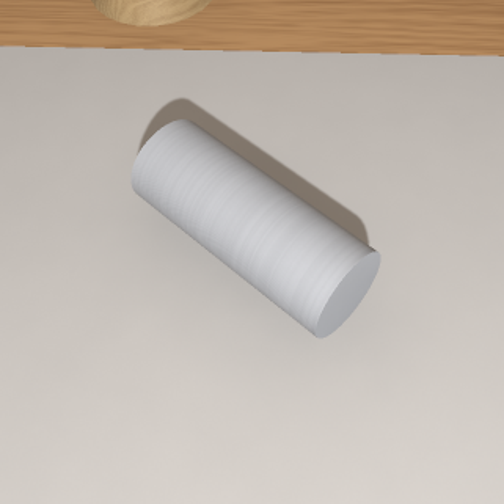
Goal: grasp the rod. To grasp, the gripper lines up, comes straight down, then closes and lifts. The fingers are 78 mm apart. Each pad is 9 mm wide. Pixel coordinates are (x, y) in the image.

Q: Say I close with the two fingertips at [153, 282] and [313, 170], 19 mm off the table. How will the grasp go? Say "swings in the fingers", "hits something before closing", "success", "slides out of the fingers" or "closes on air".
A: success
